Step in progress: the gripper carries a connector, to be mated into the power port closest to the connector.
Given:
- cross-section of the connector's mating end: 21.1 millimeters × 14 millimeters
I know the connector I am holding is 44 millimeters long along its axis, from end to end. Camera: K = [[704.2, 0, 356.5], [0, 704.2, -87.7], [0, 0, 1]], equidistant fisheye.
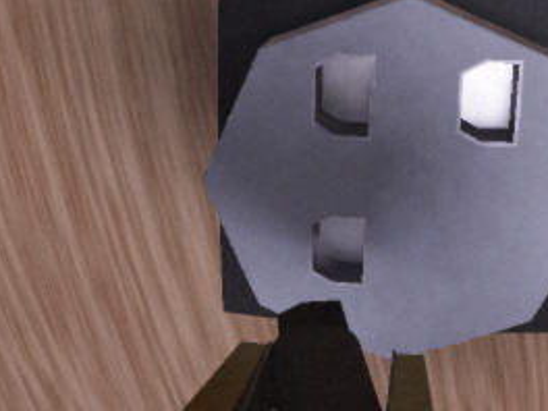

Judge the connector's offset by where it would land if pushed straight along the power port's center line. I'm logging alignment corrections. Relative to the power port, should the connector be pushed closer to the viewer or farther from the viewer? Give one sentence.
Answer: It should be pushed closer to the viewer.
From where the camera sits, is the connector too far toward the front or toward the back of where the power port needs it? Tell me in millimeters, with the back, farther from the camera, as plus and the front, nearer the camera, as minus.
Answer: +1.0 mm
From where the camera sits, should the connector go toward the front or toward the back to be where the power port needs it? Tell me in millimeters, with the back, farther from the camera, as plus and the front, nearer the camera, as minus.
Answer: -1.0 mm
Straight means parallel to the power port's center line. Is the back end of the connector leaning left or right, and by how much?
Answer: Right, 15°
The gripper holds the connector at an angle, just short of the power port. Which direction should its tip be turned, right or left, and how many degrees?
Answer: Right, 15 degrees
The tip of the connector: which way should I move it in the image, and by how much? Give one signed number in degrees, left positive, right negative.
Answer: -15°
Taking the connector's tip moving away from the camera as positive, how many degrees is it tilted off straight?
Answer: 4°
